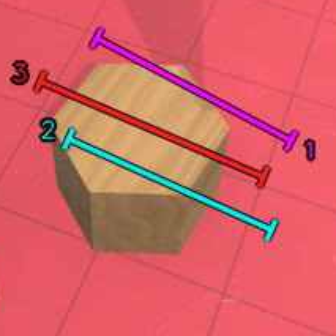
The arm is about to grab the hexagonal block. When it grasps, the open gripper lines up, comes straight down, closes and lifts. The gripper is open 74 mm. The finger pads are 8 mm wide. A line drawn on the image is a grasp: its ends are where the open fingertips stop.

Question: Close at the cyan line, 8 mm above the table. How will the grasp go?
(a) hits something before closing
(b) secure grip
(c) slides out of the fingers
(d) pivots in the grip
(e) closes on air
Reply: b
